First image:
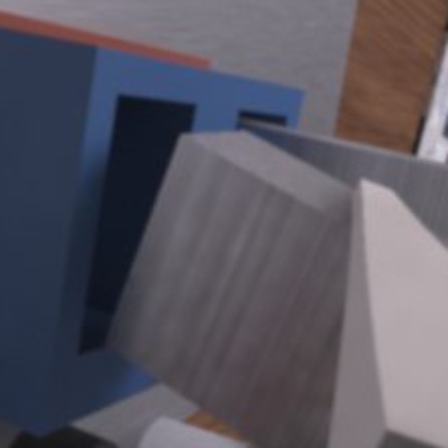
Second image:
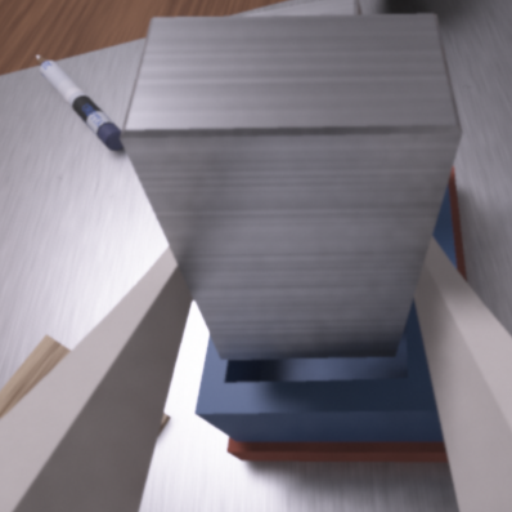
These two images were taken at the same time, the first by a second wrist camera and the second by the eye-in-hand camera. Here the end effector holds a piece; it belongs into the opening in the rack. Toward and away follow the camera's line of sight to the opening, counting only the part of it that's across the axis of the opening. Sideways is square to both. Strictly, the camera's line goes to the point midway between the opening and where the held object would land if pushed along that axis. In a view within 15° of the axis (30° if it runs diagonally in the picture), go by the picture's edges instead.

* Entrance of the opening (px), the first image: x=139, y=225
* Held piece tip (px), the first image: x=172, y=234
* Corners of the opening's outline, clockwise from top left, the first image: x=117, y=93, x=196, y=104, x=156, y=329, x=76, y=356
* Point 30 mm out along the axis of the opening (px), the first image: x=300, y=271
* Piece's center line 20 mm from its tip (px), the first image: x=270, y=293
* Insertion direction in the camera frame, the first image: [-0.88, -0.28, 0.38]
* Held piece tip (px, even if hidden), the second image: x=308, y=314
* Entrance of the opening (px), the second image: x=315, y=326
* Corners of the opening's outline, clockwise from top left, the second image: x=239, y=283, x=403, y=271, x=407, y=377, x=224, y=383
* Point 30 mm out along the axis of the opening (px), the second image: x=276, y=262
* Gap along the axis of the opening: 6.6 mm
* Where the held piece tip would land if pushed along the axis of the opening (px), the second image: x=315, y=326
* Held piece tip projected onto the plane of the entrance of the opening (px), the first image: x=139, y=224

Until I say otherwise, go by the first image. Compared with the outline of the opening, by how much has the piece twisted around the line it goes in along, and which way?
Anticlockwise, 4°.

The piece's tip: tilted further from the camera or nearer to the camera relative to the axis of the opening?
Nearer

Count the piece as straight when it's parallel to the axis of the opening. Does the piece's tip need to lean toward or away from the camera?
It needs to lean away from the camera.

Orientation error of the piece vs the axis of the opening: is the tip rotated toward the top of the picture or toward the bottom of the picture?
Up

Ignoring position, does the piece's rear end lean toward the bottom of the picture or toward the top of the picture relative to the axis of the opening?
Down

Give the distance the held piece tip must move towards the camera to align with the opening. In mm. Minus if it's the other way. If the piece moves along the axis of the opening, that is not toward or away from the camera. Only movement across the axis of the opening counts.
0.0
